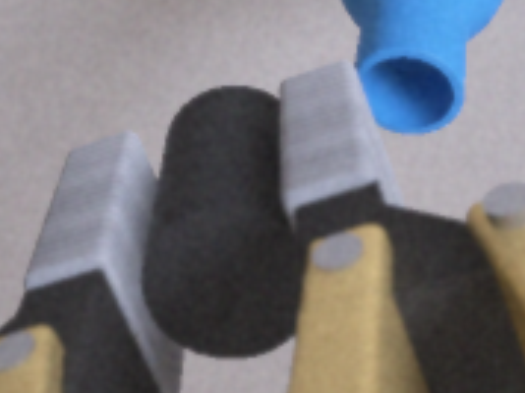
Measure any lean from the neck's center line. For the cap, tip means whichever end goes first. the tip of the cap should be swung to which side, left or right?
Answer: right
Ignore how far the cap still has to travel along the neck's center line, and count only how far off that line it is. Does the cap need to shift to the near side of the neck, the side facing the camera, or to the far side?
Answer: near
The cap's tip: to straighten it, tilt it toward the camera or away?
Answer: Toward, by 16°.
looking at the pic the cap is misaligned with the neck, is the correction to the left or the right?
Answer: to the right
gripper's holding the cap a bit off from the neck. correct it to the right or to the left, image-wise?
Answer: to the right
